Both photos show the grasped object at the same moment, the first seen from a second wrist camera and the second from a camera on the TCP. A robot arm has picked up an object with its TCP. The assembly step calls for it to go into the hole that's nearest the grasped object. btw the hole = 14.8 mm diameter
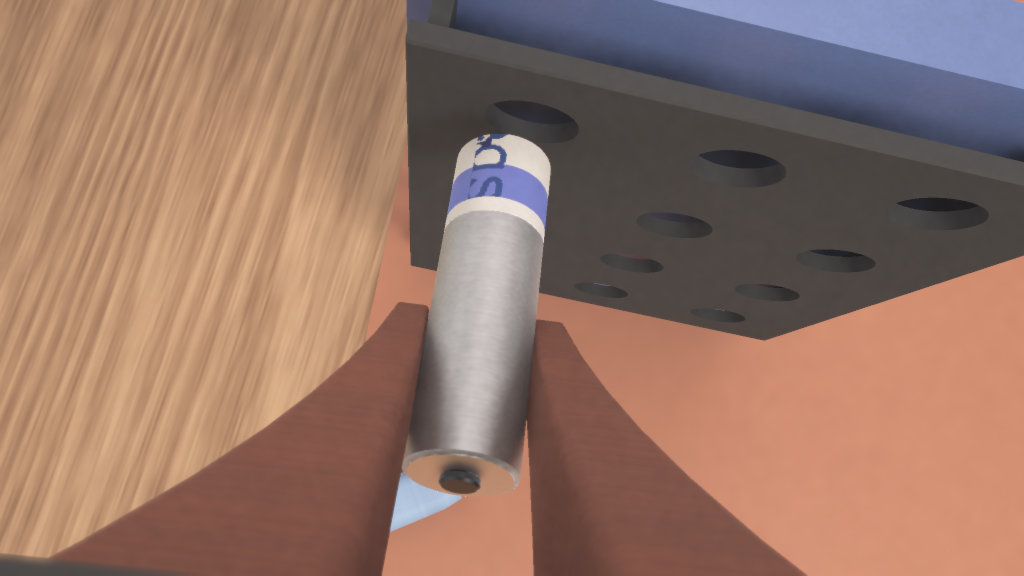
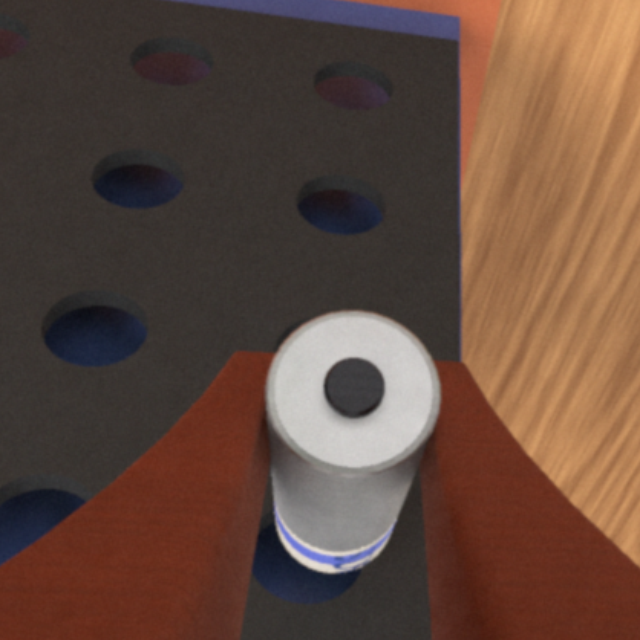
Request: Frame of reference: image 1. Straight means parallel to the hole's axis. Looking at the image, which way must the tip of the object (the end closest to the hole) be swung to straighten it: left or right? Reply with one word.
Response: right
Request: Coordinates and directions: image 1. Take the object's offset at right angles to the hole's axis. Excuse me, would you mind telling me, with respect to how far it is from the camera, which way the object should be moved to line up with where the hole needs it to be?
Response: Nearer the camera
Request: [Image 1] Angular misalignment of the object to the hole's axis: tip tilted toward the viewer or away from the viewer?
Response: away
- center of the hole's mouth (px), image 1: (531, 122)
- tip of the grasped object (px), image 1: (504, 165)
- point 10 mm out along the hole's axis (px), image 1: (519, 183)
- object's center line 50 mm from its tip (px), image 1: (460, 476)
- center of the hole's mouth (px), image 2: (306, 550)
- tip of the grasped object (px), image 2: (334, 514)
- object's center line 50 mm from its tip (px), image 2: (353, 390)
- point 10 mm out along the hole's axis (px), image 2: (312, 506)
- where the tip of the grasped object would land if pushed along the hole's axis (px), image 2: (329, 546)
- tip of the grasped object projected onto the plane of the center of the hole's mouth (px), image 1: (513, 121)
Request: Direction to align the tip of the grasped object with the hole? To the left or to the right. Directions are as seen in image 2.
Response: left
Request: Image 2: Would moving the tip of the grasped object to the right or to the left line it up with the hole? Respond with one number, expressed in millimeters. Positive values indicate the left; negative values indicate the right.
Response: +3
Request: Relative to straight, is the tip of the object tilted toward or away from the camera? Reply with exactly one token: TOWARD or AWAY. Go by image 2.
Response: AWAY
